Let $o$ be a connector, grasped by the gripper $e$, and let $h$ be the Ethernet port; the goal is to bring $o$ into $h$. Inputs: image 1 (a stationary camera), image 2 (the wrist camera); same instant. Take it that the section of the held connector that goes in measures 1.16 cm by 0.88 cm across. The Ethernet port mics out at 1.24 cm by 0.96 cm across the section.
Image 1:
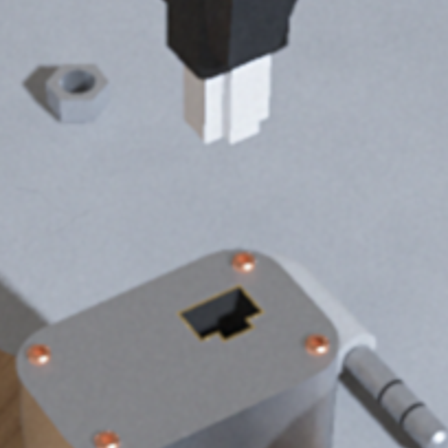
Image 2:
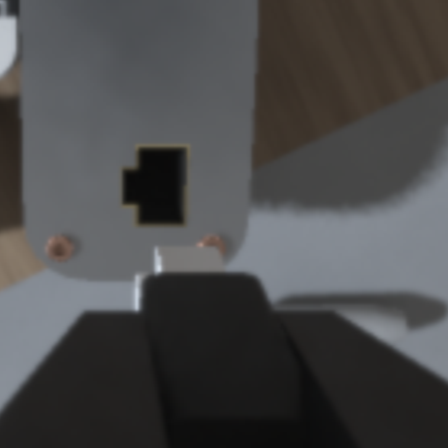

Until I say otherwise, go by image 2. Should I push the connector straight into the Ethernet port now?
Yes. It's lined up and straight, so slide it straight in.
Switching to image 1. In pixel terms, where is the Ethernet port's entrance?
(220, 312)
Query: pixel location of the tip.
(225, 119)
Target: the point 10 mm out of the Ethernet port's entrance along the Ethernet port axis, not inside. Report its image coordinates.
(221, 272)
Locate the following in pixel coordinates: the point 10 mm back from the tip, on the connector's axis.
(226, 70)
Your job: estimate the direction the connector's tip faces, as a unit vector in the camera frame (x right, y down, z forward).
[0.07, 0.63, 0.77]
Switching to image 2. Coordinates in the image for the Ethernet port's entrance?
(161, 186)
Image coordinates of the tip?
(185, 294)
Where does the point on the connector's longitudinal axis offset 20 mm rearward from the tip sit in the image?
(204, 372)
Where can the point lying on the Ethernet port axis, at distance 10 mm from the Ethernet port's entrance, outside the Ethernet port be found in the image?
(166, 205)
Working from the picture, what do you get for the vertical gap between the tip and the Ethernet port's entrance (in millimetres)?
44.7
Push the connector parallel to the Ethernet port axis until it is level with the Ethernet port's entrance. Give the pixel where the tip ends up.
(159, 187)
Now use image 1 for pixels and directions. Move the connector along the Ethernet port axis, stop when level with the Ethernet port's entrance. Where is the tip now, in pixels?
(222, 313)
